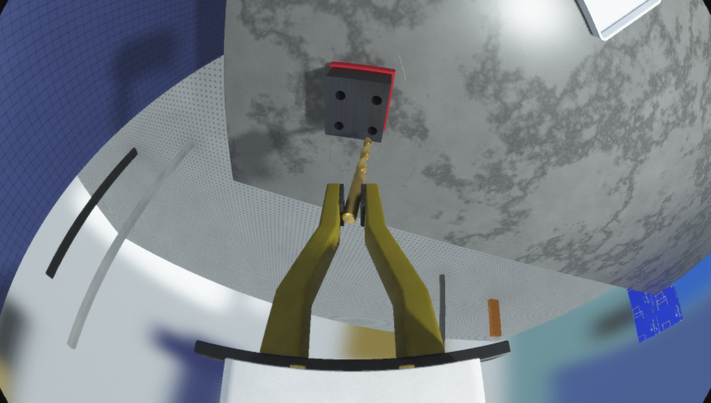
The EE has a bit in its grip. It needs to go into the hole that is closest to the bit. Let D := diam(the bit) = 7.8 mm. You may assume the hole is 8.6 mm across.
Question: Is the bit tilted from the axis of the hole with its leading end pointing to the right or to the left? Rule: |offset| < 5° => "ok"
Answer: ok
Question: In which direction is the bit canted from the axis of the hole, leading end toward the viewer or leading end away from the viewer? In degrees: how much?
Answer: 7.0° away
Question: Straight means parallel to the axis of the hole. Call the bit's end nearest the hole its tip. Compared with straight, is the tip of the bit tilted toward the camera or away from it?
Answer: The tip is tilted 7.0° away from the camera.
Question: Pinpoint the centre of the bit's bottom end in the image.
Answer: (369, 140)
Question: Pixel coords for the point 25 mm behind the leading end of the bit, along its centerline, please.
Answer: (365, 155)
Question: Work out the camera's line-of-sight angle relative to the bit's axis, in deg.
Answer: 27.4
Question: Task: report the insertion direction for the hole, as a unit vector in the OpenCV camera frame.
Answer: [0.15, -0.74, 0.66]
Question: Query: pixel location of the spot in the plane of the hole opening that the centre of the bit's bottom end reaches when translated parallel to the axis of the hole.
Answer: (371, 130)
